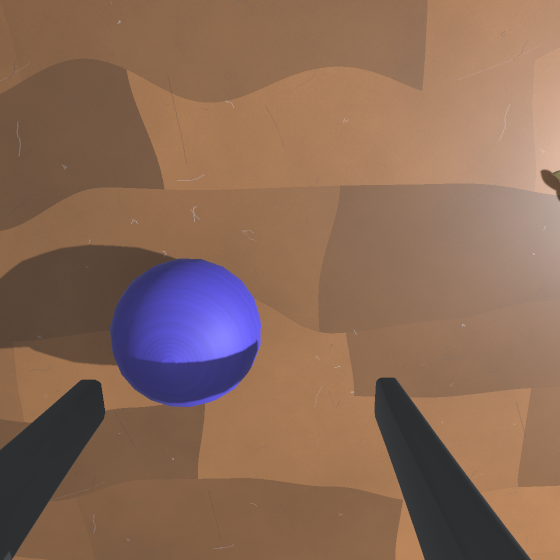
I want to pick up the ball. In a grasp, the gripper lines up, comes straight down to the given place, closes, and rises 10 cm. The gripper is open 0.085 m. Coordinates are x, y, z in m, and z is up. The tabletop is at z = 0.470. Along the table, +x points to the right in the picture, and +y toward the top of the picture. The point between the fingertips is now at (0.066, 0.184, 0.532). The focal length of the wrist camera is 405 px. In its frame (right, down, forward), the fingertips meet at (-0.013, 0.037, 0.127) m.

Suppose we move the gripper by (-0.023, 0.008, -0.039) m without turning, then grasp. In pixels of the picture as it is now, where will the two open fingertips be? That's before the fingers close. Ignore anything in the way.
(83, 327) and (296, 326)

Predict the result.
It's held firmly, and lifts cleanly.

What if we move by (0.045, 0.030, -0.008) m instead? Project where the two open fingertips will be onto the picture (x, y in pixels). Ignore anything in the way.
(246, 298) and (519, 296)

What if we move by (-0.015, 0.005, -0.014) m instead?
(74, 364) and (322, 362)

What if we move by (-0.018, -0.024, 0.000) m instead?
(56, 463) and (314, 461)

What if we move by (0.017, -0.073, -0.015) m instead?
(184, 539) and (397, 538)

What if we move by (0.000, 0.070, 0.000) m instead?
(71, 165) and (392, 162)

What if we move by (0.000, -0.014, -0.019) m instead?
(129, 404) and (361, 402)
